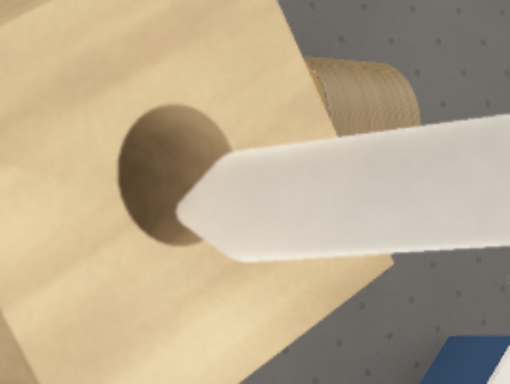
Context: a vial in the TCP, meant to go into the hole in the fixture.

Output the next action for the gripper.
Move the vial 0.0034 m up in the image and 0.0031 m away from the camera. Then guide it straight in.
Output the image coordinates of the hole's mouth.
(178, 175)
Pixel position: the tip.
(188, 212)
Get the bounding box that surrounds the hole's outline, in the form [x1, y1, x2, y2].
[117, 104, 236, 246]
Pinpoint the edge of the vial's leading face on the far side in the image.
(199, 210)
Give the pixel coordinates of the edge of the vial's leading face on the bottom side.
(189, 225)
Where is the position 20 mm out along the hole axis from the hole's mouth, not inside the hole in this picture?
(317, 157)
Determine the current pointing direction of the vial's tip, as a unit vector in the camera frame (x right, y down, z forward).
[-0.72, 0.07, 0.69]
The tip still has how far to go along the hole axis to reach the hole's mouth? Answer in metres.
0.0052 m
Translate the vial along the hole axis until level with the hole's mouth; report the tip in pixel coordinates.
(154, 215)
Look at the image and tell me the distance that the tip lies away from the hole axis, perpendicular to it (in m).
0.0046
